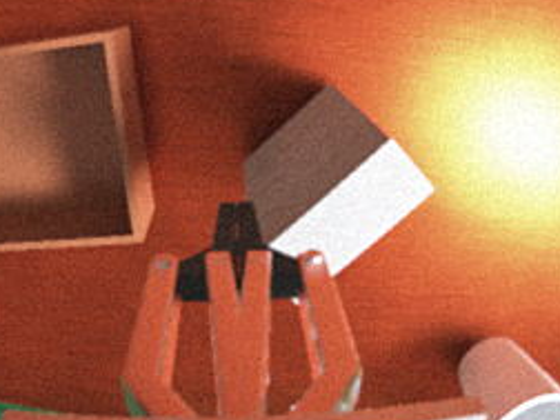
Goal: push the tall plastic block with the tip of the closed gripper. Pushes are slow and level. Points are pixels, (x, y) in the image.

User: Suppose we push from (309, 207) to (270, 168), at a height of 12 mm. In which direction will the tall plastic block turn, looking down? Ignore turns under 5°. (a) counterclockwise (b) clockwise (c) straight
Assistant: b
